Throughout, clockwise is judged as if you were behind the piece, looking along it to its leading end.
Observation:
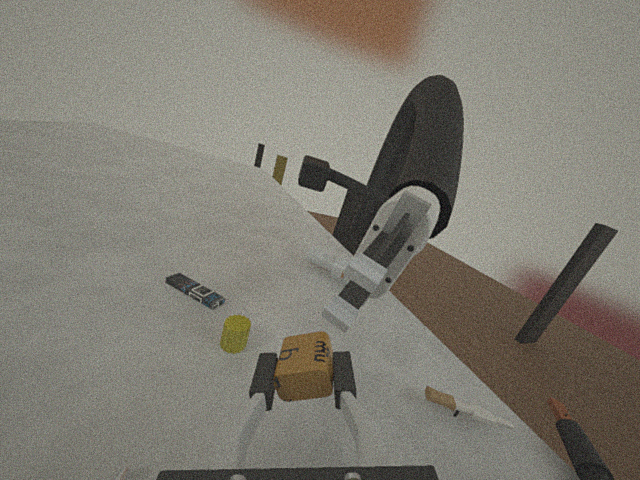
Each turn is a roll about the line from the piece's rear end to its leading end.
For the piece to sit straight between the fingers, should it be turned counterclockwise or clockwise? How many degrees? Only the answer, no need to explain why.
Clockwise, 13°
